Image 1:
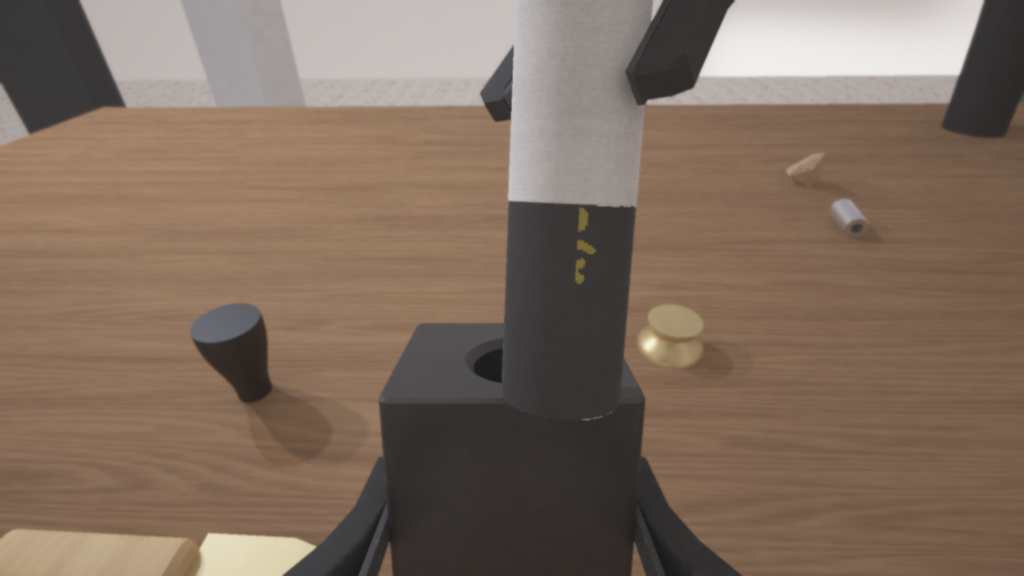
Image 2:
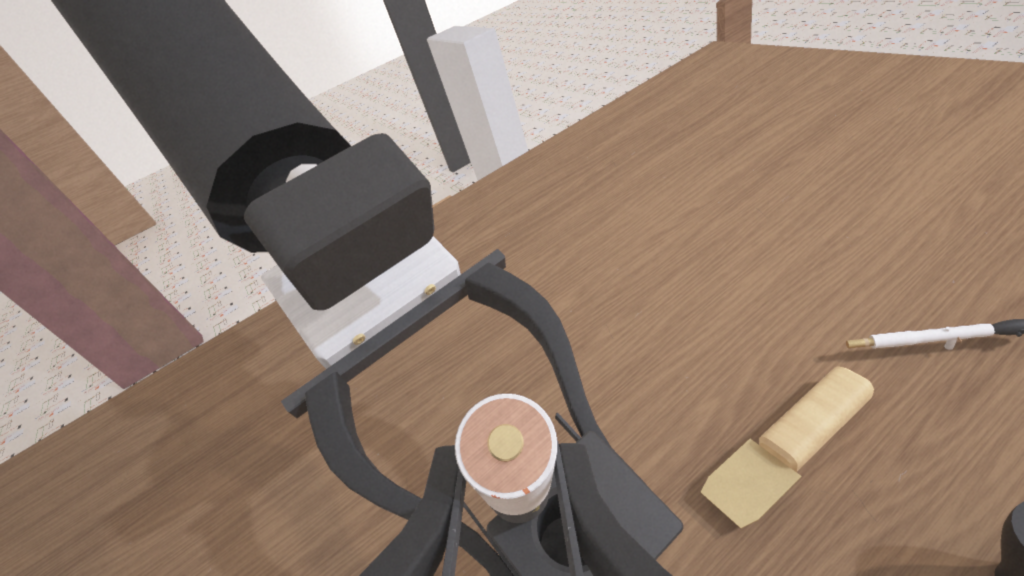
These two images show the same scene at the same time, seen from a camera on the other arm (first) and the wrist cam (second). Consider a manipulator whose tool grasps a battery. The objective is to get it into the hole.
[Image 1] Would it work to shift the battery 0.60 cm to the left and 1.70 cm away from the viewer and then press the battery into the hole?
No. Tilt the battery's tail end 5 degrees toward the viewer, pivoting on its tip. Then make that move, and slide it straight in.
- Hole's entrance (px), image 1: (525, 358)
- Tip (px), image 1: (560, 396)
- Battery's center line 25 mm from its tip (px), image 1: (569, 235)
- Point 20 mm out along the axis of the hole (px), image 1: (526, 254)
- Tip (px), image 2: (518, 488)
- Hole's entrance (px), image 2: (571, 526)
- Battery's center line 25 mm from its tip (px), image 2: (514, 476)
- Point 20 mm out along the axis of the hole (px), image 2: (573, 513)
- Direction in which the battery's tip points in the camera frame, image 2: [0.05, 0.48, 0.88]
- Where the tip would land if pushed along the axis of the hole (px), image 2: (518, 489)
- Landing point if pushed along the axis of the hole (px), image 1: (559, 403)
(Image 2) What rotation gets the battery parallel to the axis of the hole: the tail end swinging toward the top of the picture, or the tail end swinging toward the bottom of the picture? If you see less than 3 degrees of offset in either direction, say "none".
Up
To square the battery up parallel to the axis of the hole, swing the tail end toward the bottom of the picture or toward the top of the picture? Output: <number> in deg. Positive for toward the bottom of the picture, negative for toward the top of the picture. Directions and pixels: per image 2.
-5
